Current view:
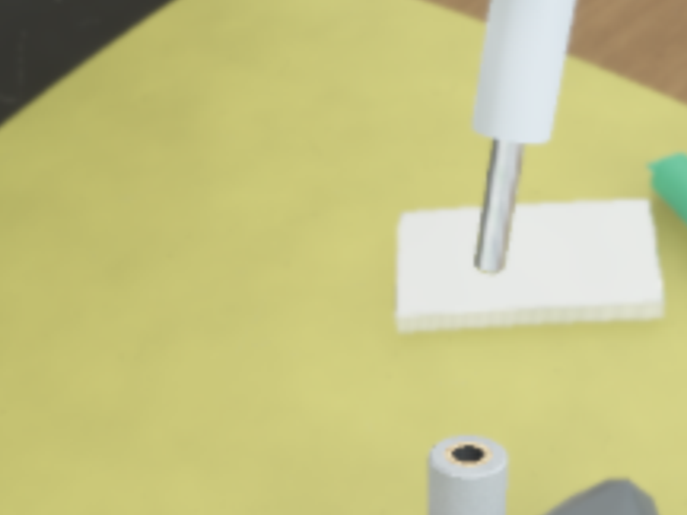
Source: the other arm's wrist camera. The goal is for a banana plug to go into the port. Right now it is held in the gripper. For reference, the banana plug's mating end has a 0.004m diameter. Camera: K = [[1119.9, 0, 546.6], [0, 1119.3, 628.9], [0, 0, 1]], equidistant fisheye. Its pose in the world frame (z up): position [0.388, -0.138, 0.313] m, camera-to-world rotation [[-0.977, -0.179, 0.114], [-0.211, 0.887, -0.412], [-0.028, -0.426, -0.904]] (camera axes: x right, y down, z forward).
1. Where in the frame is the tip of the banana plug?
x=488, y=270
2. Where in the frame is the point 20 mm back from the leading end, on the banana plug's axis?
x=513, y=115
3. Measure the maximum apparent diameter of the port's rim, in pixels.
34
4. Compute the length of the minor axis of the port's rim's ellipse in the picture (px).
17
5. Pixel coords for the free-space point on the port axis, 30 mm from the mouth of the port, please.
x=475, y=242
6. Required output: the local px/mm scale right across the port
7.5
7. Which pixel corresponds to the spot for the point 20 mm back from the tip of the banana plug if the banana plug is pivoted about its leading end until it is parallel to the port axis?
x=496, y=114
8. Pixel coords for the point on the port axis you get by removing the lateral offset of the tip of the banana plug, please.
x=474, y=275
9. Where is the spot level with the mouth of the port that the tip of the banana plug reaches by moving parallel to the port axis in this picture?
x=481, y=446
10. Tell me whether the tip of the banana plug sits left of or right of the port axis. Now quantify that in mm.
2 mm right
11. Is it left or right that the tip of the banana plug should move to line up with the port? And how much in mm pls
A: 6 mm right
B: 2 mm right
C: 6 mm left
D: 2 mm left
D
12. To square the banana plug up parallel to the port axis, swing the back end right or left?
left
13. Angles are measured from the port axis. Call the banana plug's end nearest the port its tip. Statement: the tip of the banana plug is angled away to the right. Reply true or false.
false
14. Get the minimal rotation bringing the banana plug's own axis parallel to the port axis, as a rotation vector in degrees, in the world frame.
[-2, 5, 2]
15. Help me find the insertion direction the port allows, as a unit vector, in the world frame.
[0.00, 0.43, -0.90]
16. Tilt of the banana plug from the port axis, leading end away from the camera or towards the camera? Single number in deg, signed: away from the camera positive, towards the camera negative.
-1
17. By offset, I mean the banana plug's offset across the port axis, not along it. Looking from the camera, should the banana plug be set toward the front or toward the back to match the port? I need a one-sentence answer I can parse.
It should be set toward the front.
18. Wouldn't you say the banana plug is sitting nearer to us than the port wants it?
No
